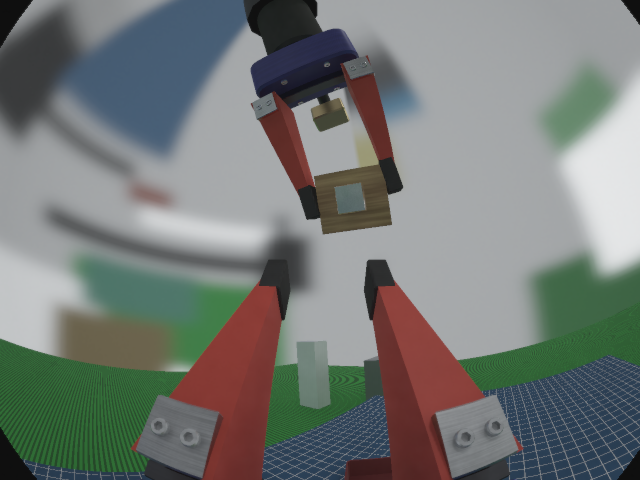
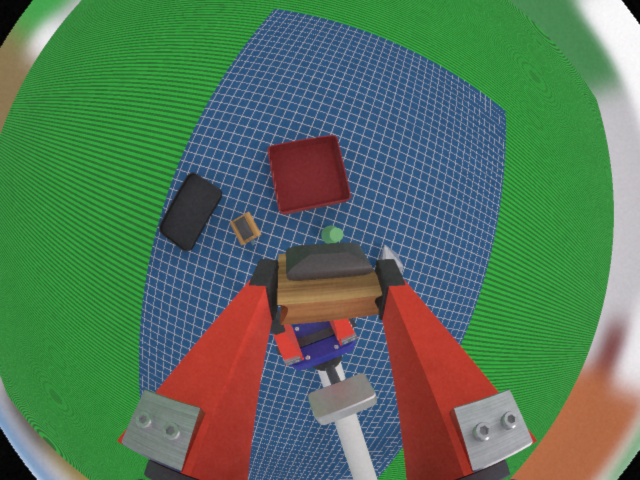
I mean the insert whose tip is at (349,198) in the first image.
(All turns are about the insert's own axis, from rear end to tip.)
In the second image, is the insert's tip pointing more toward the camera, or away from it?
Away
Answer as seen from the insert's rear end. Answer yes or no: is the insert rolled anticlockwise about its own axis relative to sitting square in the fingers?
Yes
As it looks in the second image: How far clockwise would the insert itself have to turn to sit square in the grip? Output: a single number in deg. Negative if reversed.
9
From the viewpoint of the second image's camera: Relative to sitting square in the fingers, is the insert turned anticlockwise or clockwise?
Anticlockwise
